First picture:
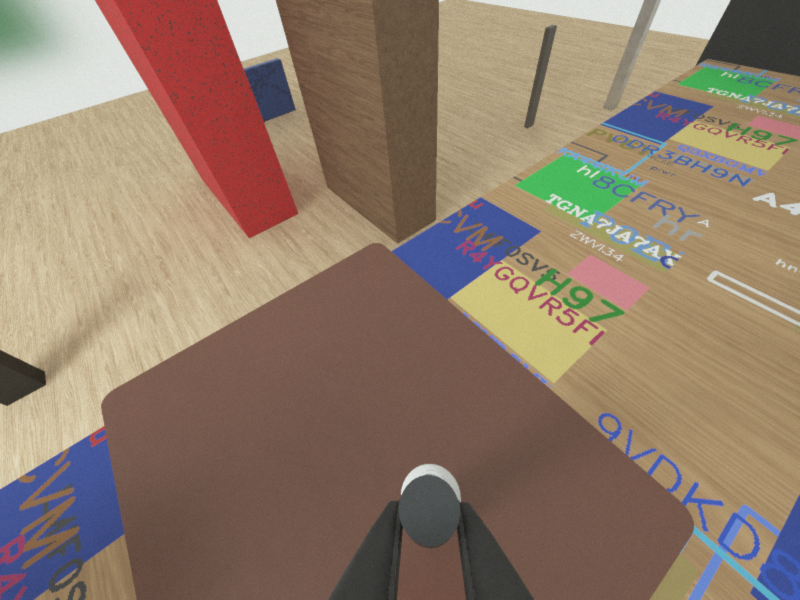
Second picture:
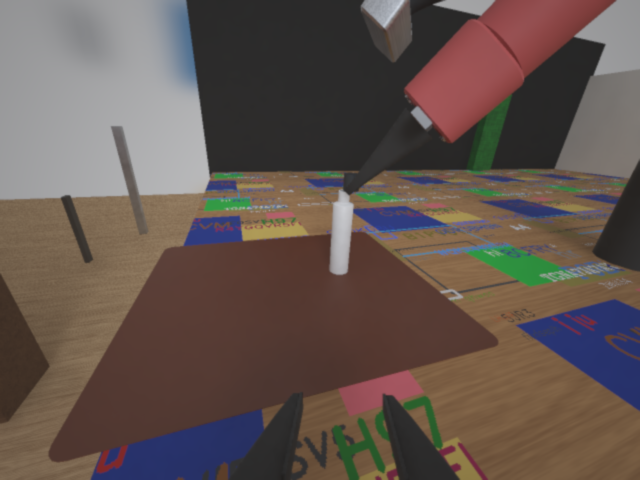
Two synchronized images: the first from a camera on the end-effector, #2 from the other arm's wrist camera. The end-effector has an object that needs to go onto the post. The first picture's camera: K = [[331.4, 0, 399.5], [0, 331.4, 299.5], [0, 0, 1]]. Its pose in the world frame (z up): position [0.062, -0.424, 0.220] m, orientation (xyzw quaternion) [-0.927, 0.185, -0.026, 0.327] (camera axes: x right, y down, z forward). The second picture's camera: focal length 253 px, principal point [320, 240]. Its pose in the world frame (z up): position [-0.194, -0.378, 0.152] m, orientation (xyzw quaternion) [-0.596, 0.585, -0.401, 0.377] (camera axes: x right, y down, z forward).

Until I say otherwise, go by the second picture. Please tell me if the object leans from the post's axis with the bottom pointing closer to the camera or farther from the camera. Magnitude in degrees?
0 degrees
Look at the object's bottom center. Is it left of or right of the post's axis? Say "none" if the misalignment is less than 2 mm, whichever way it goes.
Right
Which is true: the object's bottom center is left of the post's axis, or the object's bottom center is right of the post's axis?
Right
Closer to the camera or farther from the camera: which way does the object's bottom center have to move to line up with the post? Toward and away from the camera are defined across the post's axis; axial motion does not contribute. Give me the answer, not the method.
Farther
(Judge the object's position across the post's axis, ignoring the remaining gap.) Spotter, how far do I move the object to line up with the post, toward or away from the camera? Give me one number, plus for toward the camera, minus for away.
-2.5 mm
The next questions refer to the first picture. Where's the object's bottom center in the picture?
[429, 515]
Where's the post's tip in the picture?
[430, 489]
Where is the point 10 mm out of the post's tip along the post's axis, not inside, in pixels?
[430, 484]
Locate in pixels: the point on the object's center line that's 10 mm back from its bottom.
[429, 511]
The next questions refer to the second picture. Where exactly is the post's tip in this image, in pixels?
[344, 190]
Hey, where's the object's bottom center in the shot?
[350, 190]
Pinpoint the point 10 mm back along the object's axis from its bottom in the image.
[351, 180]
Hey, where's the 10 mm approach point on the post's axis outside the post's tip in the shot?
[345, 181]
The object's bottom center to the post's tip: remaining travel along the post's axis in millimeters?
1.2 mm
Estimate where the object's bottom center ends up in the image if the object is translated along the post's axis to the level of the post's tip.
[350, 191]
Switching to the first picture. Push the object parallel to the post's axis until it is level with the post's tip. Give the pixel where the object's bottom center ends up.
[429, 515]
